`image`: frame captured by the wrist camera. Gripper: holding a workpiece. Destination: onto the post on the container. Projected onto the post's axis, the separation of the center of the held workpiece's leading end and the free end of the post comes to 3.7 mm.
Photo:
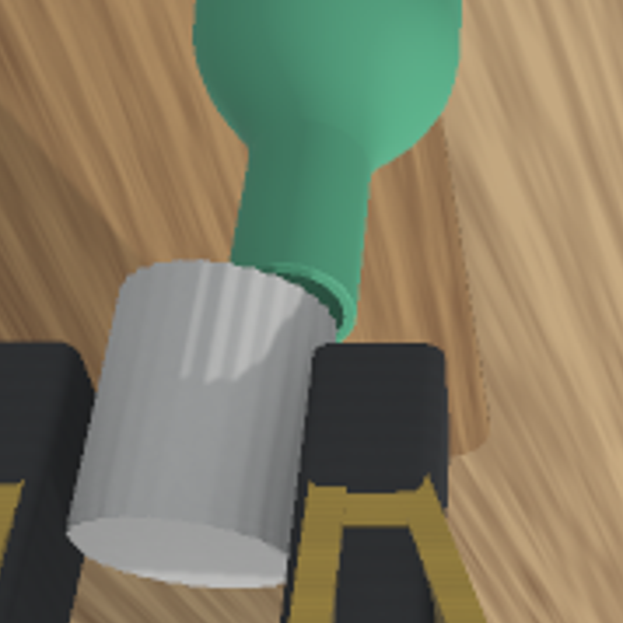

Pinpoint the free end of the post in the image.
[289, 312]

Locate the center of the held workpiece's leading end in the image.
[229, 314]

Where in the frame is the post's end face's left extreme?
[221, 300]

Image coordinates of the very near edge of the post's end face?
[297, 266]

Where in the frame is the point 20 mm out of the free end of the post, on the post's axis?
[260, 509]

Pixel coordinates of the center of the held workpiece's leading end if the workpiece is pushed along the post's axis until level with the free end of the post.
[236, 280]

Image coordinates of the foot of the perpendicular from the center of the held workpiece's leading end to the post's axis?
[284, 345]

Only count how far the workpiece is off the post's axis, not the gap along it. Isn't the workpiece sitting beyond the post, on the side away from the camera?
No

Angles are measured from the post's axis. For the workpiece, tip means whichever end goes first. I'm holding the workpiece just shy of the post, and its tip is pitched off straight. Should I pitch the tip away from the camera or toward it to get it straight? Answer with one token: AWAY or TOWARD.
AWAY

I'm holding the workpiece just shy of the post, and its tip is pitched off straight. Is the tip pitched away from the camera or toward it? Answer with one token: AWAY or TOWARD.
TOWARD

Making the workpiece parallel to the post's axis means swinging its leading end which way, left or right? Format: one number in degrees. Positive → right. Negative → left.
-1

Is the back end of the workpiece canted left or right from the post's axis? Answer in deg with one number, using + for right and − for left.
-1

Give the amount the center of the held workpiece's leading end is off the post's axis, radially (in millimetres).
5.3 mm
